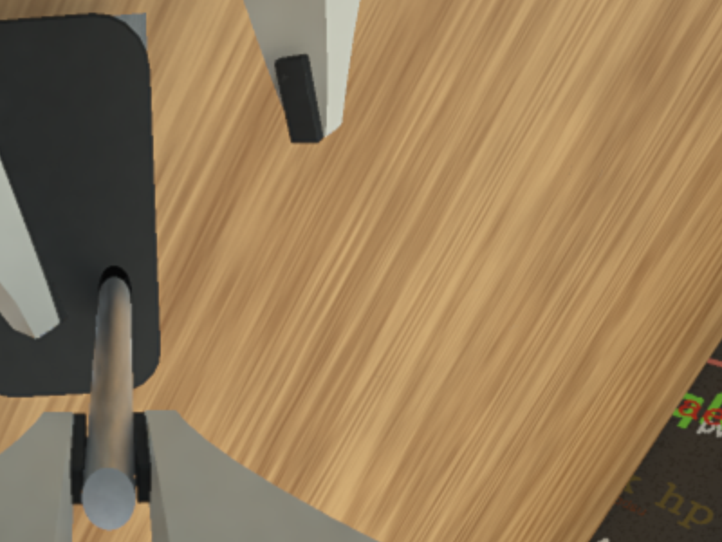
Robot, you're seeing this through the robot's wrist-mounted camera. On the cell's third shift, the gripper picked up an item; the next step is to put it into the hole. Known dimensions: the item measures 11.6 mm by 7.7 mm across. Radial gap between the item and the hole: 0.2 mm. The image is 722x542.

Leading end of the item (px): x=114, y=300
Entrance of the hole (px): x=115, y=289
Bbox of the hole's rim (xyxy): [98, 265, 131, 312]
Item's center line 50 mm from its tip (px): x=111, y=408
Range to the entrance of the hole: 16.3 cm
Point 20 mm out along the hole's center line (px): x=114, y=318
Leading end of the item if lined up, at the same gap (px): x=114, y=292
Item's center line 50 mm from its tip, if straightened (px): x=111, y=395
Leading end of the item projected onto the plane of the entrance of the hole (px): x=114, y=296
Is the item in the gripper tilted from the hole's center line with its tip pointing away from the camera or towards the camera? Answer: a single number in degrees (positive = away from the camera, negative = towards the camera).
-3
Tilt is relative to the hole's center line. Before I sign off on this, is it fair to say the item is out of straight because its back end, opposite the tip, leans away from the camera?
Yes
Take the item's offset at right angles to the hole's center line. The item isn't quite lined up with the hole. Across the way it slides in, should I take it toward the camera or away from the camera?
toward
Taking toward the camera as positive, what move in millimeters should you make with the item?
2.0 mm
